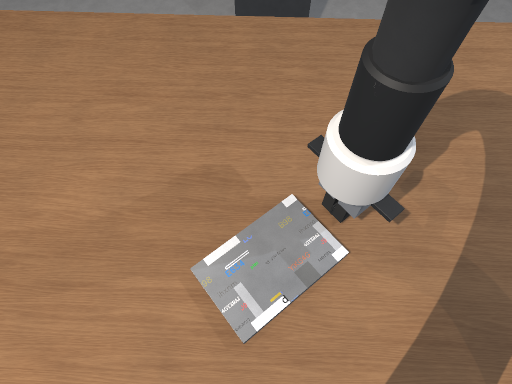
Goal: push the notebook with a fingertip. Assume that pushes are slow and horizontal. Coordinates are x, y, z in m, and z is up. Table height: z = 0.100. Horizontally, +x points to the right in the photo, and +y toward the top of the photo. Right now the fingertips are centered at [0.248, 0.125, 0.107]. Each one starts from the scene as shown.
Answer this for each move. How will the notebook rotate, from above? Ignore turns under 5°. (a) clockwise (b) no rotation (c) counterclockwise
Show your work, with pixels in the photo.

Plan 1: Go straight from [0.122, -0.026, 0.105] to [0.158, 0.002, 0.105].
Center of mass: [270, 262]
Path: [220, 356] to [259, 323]
Looking along the push, its line passes 0.040 m right of the center of mass.
Pushing on the right turns it counterclockwise.
Answer: c

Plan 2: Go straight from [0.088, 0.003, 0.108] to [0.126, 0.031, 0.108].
Center of mass: [270, 262]
Path: [185, 322] to [226, 292]
Looking along the push, its line passes 0.001 m left of the center of mass.
That leaves almost no lever to turn it.
Answer: b

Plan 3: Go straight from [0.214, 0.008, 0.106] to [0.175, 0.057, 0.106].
Center of mass: [270, 262]
Path: [316, 317] to [274, 267]
The line of the push goes through the center of mass.
That leaves almost no lever to turn it.
Answer: b

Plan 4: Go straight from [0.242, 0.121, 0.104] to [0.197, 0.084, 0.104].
Center of mass: [270, 262]
Path: [332, 212] to [294, 243]
The line of the push goes through the center of mass.
That leaves almost no lever to turn it.
Answer: b

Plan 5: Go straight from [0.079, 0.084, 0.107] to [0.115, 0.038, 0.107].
Center of mass: [270, 262]
Path: [185, 242] to [216, 285]
Looking along the push, its line passes 0.058 m right of the center of mass.
Pushing on the right turns it counterclockwise.
Answer: c
